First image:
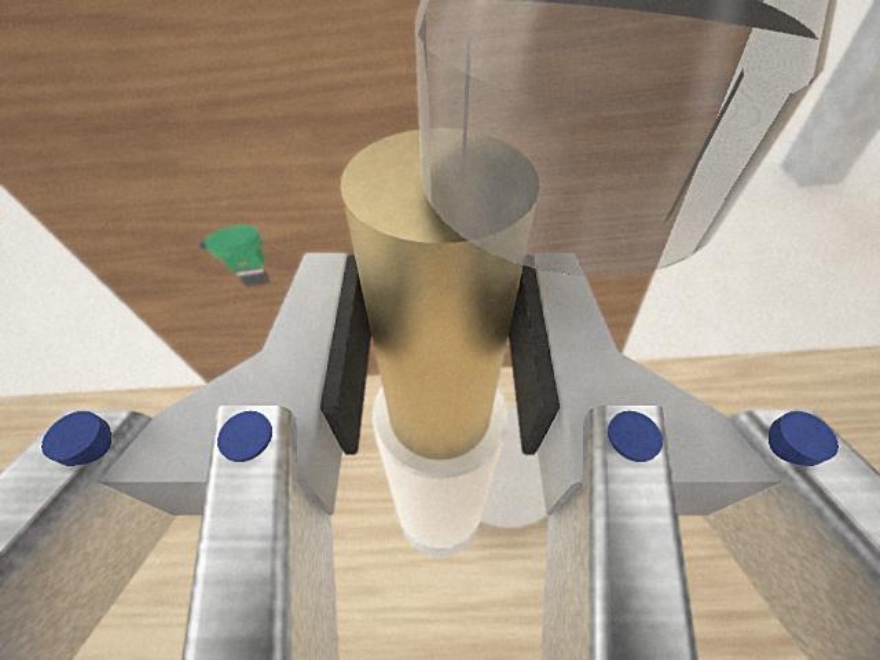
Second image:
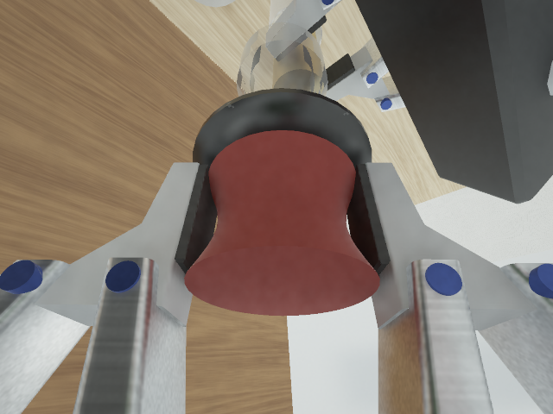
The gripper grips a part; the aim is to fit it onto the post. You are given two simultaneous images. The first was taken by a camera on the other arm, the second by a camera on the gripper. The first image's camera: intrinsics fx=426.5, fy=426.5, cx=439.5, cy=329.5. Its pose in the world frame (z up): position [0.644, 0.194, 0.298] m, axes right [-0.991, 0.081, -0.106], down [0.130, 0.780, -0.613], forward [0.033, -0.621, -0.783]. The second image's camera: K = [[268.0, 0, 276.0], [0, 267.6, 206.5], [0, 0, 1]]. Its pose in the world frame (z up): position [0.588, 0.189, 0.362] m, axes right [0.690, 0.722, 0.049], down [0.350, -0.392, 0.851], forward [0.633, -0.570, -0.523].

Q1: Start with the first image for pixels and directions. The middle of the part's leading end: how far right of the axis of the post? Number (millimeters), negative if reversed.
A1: 12.5

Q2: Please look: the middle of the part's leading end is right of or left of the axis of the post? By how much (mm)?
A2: right, 12.5 mm
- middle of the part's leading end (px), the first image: (566, 175)
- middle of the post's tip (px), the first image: (440, 177)
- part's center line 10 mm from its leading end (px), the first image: (596, 62)
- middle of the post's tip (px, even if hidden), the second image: (298, 96)
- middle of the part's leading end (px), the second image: (282, 69)
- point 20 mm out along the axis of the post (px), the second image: (300, 129)
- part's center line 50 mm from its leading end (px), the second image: (281, 175)
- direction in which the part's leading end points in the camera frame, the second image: [0.01, -0.80, 0.60]
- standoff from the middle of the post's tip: 1.4 mm
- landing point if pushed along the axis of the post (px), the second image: (282, 67)
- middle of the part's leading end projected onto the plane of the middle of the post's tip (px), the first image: (563, 187)

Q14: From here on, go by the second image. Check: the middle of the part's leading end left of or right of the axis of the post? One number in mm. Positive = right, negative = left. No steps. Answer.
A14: -5.6

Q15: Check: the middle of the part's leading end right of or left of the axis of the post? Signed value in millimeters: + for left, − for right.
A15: 5.6

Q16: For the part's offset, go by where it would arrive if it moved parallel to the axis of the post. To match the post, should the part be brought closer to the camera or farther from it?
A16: Farther

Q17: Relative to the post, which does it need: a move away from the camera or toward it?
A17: away
